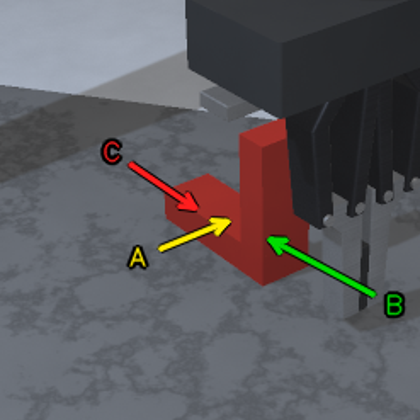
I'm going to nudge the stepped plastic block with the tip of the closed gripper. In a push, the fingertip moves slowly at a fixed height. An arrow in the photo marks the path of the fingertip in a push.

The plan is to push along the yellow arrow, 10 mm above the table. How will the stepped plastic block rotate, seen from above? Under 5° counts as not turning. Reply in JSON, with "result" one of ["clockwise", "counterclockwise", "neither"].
{"result": "clockwise"}
